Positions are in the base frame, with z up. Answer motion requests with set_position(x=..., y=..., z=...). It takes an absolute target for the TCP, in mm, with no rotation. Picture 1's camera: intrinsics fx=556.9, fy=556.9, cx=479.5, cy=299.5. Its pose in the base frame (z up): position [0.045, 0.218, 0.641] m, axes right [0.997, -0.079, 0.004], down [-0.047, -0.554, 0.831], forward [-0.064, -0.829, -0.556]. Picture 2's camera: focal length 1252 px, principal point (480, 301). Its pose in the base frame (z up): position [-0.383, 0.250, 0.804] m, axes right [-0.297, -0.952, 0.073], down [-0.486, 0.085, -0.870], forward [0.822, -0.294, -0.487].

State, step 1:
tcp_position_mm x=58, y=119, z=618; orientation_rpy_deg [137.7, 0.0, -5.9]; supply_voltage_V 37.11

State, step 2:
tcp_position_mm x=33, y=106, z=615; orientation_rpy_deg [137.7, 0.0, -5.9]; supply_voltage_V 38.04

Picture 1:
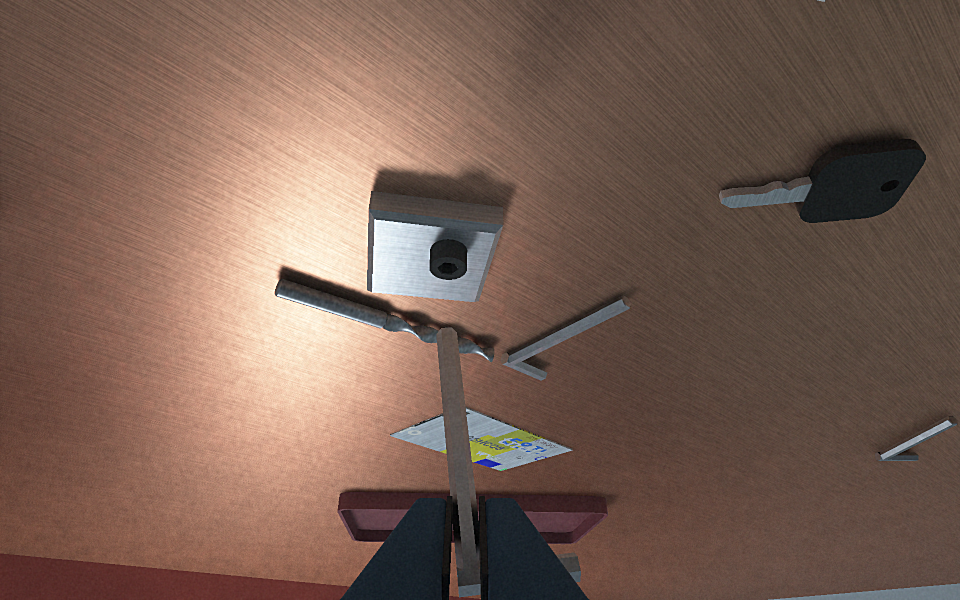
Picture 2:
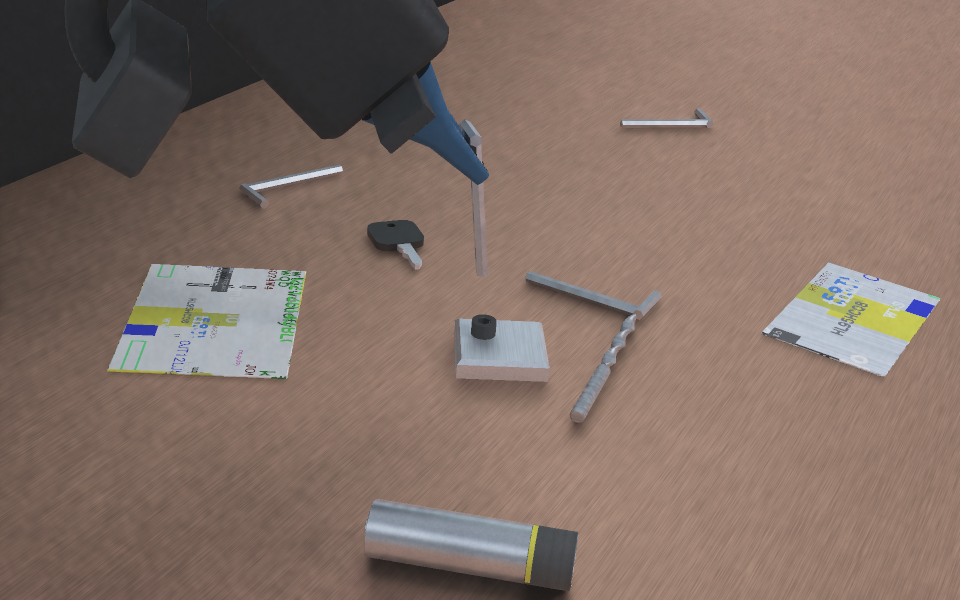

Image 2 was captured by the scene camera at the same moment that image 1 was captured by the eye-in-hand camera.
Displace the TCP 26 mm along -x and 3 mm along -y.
set_position(x=7, y=103, z=615)

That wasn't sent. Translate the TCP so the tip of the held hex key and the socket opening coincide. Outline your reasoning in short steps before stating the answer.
Now at x=33, y=106, z=615
Move by x=0, y=-2, z=-21
x: 33 + 0 = 33
y: 106 - 2 = 104
z: 615 - 21 = 594
=> set_position(x=33, y=104, z=594)
